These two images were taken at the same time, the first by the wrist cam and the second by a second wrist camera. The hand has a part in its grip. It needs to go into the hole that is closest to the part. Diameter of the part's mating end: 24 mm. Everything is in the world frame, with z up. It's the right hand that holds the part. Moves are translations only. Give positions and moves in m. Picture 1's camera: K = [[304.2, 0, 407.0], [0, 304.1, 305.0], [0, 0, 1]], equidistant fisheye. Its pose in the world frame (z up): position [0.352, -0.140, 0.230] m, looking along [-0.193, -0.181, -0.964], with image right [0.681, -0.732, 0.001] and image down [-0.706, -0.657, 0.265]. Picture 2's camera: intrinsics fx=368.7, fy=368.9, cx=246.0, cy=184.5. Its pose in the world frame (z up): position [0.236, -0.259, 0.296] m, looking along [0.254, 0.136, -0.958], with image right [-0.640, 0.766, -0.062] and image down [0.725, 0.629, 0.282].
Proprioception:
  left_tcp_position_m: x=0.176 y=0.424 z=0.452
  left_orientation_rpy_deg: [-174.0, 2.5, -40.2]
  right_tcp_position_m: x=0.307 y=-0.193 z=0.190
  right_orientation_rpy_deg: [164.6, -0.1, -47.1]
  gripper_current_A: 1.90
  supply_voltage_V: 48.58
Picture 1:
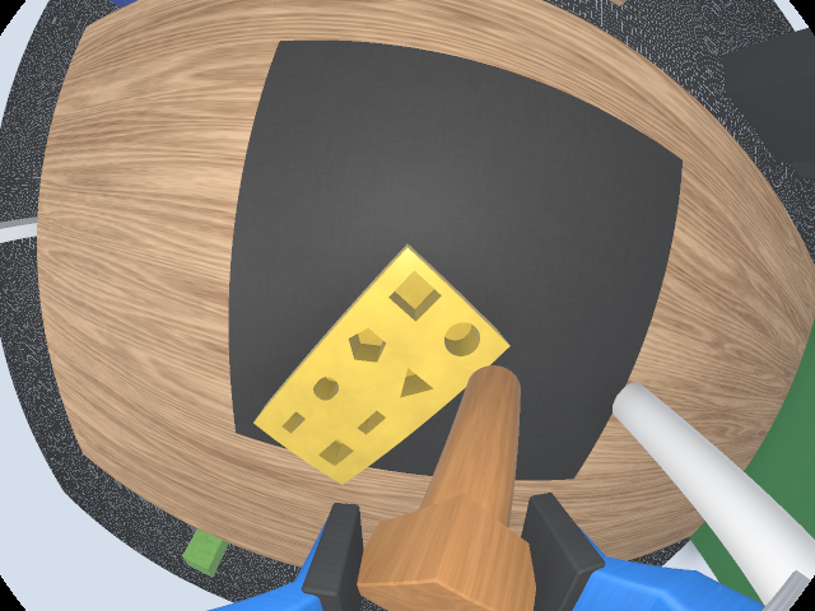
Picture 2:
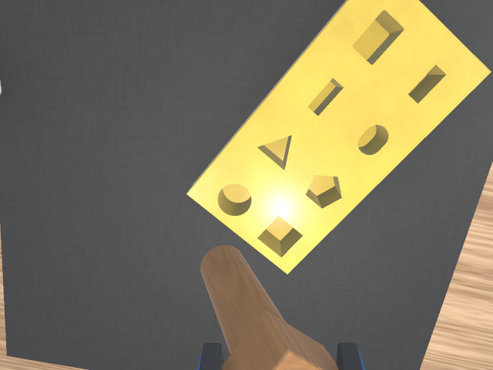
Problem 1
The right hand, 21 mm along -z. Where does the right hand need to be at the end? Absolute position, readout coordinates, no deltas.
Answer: x=0.307 y=-0.193 z=0.169
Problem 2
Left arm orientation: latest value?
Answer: [-174.0, 2.5, -40.2]
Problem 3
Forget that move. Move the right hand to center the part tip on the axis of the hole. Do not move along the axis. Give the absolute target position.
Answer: x=0.301 y=-0.200 z=0.190
